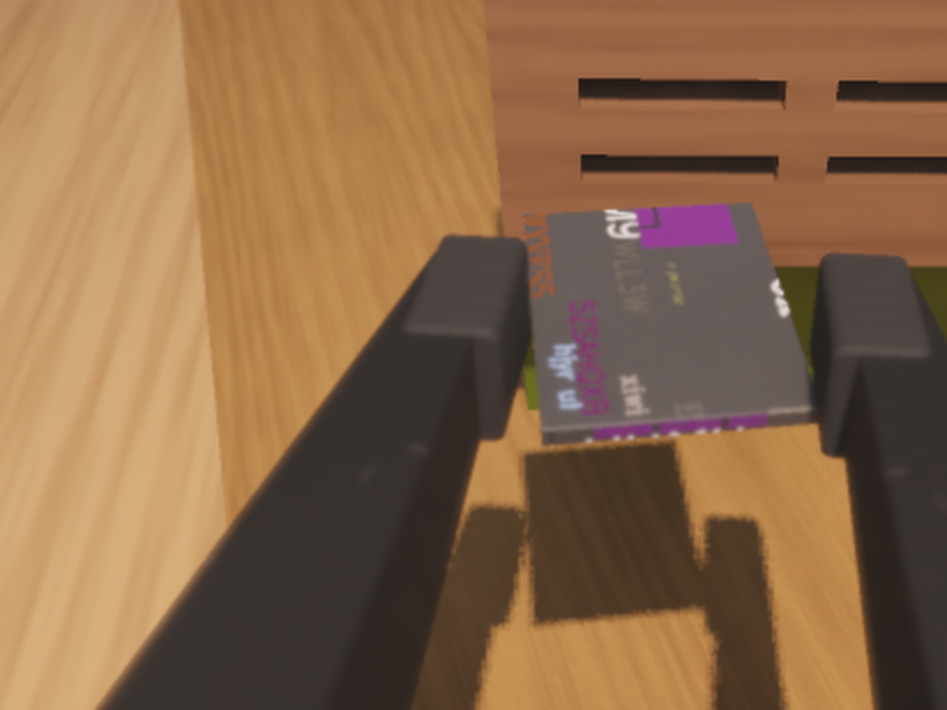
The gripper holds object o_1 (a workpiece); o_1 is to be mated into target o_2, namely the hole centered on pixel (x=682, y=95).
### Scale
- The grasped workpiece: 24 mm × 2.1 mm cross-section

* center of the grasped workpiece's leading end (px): (638, 215)
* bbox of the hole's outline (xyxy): [577, 78, 787, 111]
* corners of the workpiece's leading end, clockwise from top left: (523, 213), (751, 201), (749, 218), (524, 230)
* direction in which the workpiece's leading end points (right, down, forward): [-0.15, -0.68, 0.72]
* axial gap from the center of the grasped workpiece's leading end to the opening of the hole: 30.5 mm
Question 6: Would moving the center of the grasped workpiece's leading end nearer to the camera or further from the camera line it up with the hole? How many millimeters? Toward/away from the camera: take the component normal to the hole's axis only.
further, 2.6 mm
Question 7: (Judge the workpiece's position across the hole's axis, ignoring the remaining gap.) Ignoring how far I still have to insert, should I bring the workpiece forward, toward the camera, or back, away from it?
I should bring it back.
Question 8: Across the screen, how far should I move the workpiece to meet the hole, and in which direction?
5.9 mm to the right
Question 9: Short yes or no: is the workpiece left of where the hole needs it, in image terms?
Yes
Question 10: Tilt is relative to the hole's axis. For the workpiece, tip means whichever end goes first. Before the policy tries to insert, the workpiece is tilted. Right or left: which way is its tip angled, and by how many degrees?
Left, 6 degrees
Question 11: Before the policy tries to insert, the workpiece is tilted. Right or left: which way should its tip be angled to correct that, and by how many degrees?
Right, 6 degrees
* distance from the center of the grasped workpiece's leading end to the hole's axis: 6.4 mm
